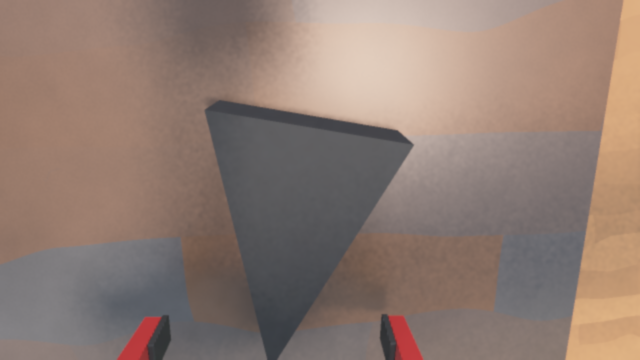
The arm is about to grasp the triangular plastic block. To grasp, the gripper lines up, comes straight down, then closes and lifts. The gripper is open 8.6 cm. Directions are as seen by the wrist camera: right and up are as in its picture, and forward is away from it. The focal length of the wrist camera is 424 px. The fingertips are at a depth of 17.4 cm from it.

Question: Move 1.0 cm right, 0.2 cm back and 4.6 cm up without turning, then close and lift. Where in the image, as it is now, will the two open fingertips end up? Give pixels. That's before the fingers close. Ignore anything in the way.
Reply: (194, 213) and (406, 214)

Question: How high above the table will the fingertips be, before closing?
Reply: 0.7 cm

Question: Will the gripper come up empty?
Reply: No.
